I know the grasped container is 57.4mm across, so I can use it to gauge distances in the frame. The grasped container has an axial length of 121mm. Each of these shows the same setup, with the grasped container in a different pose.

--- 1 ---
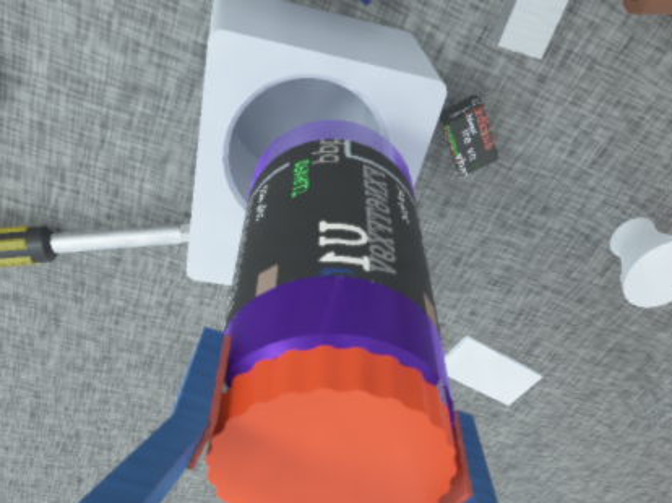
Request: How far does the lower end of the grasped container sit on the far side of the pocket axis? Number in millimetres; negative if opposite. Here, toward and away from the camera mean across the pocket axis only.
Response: 5.4
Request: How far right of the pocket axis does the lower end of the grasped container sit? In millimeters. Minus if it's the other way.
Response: 6.3
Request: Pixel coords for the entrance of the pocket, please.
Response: (307, 162)
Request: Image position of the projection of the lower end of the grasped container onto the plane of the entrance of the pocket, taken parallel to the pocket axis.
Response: (326, 172)
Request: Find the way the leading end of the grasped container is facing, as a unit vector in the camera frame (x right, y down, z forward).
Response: [0.00, -0.71, 0.70]

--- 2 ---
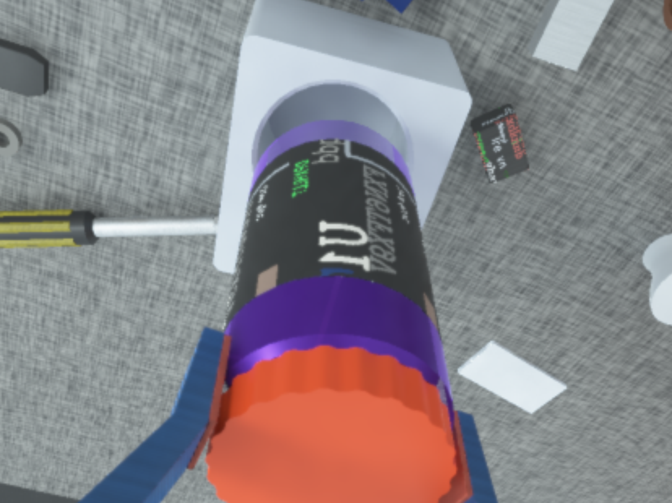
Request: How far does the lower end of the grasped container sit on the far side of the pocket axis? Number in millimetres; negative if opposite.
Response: -0.1
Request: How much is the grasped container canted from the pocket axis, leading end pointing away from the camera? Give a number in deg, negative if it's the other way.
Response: 0
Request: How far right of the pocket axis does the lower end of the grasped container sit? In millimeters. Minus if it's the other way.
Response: -0.3
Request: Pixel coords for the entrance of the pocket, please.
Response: (332, 164)
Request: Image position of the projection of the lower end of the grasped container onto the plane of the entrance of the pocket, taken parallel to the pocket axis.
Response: (331, 164)
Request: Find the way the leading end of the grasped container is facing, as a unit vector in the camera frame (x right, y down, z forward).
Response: [0.00, -0.71, 0.70]

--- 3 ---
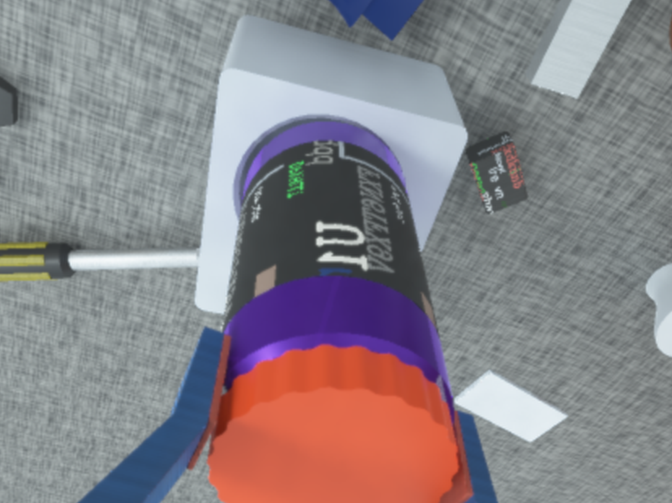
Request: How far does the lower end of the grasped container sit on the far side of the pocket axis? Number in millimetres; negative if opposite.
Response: -1.8
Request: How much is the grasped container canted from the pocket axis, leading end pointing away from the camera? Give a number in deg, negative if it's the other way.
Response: 0
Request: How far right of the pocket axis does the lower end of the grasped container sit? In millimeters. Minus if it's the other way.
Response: 2.0
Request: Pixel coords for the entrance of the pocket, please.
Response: (319, 201)
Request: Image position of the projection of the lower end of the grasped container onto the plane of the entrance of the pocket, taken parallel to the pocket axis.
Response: (325, 197)
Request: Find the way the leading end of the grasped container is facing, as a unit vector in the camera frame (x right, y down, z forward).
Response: [-0.02, -0.71, 0.71]

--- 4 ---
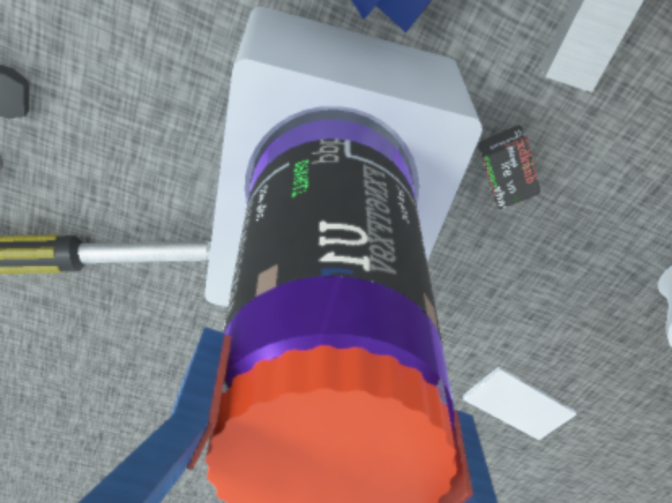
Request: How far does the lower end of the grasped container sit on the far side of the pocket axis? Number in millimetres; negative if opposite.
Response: 0.0
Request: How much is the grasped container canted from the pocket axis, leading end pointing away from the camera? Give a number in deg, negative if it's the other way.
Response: 0
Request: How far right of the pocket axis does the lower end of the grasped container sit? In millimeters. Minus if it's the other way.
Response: 0.0
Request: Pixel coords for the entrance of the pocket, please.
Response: (331, 194)
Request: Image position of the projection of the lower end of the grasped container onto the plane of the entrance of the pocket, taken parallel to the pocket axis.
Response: (331, 194)
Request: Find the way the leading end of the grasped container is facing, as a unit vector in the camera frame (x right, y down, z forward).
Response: [0.00, -0.71, 0.70]

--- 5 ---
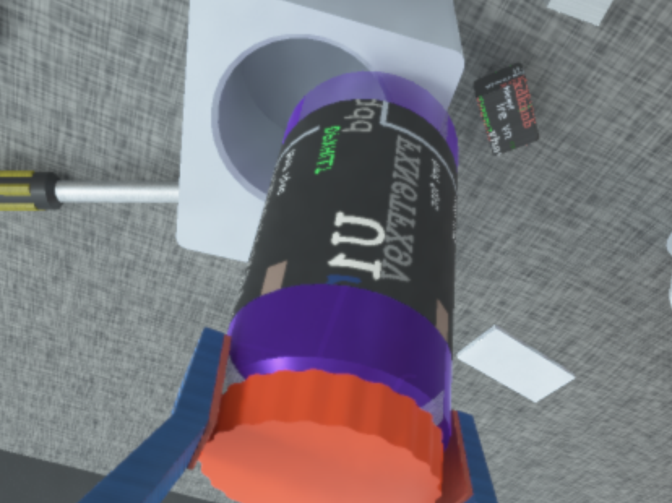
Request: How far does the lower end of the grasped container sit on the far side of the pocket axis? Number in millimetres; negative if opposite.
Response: 1.0
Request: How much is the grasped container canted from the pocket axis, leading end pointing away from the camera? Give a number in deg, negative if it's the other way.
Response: -7
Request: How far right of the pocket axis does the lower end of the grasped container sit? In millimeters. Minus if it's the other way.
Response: 22.8
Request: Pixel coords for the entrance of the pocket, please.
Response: (303, 133)
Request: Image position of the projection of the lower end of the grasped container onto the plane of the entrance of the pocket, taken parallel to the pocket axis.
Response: (370, 144)
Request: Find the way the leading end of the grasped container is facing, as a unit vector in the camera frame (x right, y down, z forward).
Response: [0.13, -0.82, 0.55]

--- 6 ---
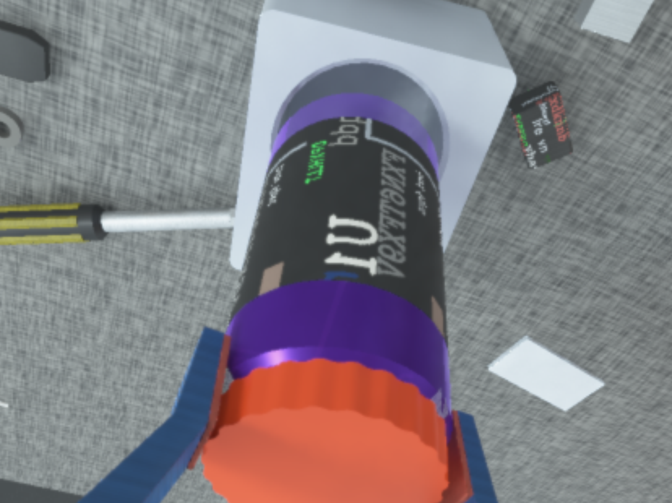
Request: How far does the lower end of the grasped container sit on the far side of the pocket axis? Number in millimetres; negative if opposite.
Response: 2.7
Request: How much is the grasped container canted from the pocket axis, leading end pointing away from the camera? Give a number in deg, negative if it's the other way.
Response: -4
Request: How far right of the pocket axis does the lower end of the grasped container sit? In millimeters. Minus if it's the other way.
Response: -2.3
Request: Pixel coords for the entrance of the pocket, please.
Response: (359, 153)
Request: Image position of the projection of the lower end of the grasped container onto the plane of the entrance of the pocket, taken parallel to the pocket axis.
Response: (353, 160)
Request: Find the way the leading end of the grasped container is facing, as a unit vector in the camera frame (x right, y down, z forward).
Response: [0.08, -0.78, 0.62]

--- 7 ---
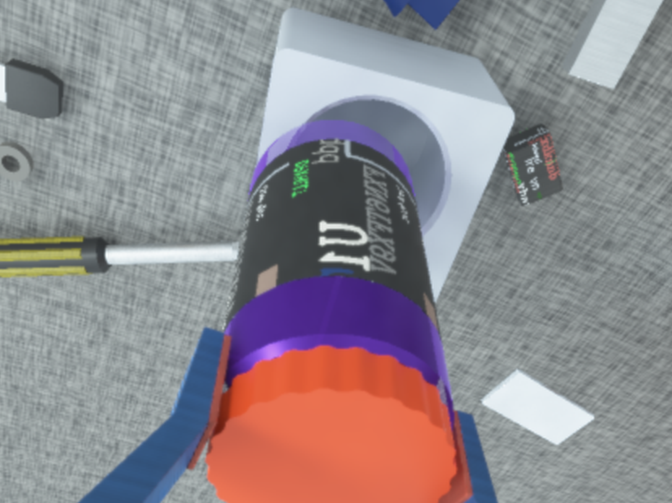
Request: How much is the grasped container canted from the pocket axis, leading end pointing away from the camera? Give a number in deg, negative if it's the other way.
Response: -3
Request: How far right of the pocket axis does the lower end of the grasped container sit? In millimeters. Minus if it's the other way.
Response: -12.5
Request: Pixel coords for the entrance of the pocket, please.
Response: (365, 184)
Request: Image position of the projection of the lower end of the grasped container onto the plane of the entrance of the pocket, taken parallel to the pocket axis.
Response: (331, 187)
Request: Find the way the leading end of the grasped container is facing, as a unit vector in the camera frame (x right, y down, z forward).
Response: [0.00, -0.71, 0.70]

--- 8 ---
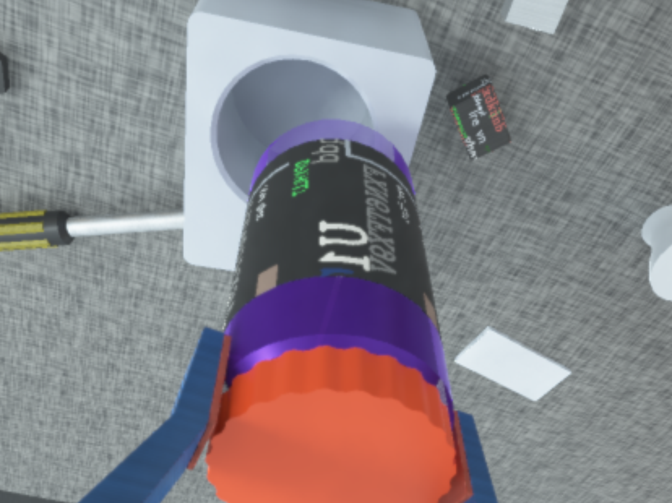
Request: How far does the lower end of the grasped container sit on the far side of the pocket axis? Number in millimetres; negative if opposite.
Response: 8.6
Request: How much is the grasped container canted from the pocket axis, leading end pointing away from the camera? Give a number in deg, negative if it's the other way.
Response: 0
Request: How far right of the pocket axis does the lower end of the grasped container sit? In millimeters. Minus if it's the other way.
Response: 14.0
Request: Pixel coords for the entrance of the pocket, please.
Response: (295, 146)
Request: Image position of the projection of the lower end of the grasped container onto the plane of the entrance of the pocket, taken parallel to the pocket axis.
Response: (332, 170)
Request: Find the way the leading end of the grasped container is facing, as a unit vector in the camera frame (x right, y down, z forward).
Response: [0.00, -0.71, 0.70]
